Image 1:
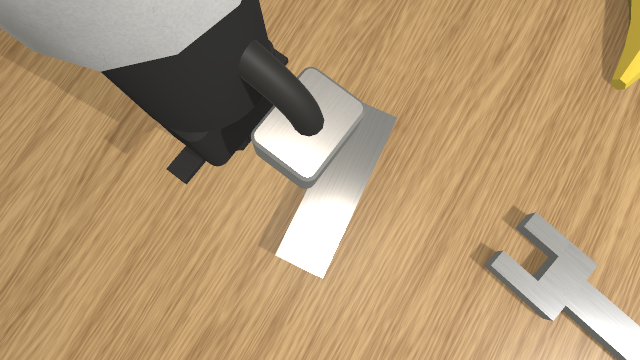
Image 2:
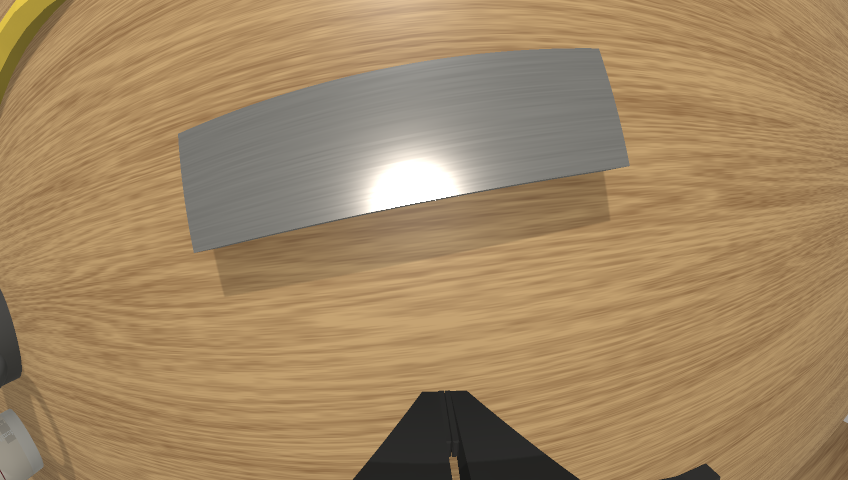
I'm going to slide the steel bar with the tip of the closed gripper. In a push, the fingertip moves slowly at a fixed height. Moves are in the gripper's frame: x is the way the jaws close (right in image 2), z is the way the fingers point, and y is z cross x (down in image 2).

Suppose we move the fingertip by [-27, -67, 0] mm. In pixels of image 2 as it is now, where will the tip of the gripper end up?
[344, 154]

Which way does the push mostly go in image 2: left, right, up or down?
up

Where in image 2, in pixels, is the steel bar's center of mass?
[395, 139]

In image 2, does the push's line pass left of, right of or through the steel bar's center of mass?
Left of it

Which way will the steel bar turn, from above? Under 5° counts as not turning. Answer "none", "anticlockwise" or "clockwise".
clockwise
